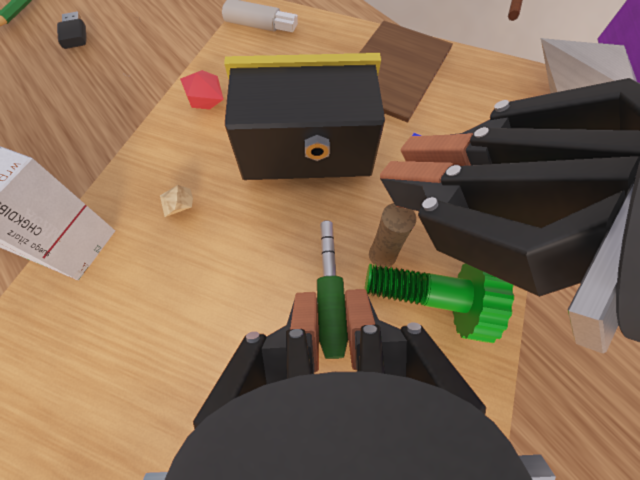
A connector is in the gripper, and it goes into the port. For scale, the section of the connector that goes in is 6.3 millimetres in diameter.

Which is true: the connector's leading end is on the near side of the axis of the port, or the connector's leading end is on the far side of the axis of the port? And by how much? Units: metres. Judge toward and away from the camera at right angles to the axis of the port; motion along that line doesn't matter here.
0.0153 m to the far side
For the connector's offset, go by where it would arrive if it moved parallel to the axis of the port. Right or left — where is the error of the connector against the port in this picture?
Right
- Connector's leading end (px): [326, 222]
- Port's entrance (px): [317, 151]
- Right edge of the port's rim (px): [323, 151]
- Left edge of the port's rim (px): [310, 152]
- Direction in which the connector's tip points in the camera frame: [-0.05, -0.90, 0.44]
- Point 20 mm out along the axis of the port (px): [319, 185]
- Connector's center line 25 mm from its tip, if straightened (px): [329, 269]
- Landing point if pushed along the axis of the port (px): [323, 170]
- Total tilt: 0 degrees
